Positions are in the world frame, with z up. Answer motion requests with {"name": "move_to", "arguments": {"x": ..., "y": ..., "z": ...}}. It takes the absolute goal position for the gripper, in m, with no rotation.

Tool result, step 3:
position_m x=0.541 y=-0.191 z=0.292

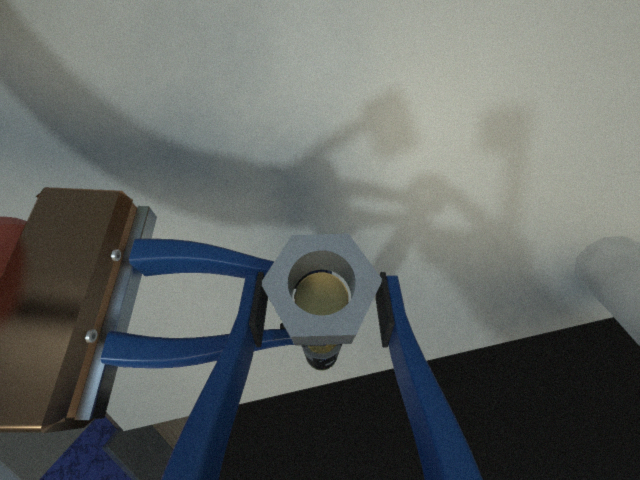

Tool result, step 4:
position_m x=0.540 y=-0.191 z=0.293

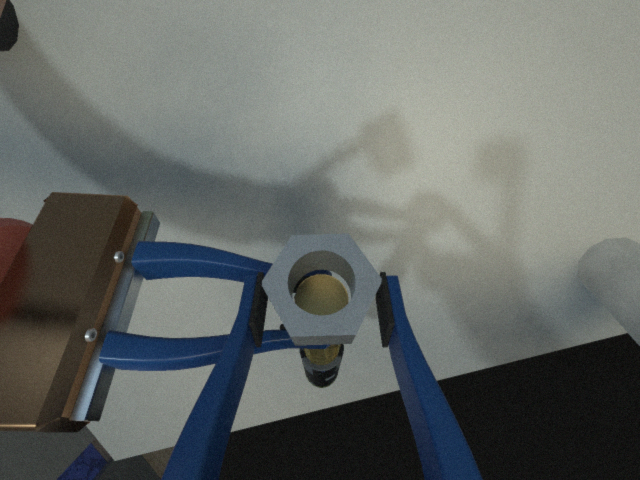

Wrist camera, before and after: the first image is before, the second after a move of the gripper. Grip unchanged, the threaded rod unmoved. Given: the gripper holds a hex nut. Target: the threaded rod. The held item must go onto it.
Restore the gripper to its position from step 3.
{"name": "move_to", "arguments": {"x": 0.541, "y": -0.191, "z": 0.292}}
